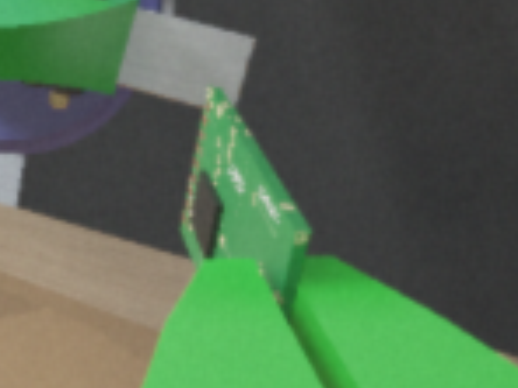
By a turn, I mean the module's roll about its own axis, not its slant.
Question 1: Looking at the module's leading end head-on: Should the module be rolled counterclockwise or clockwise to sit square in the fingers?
clockwise
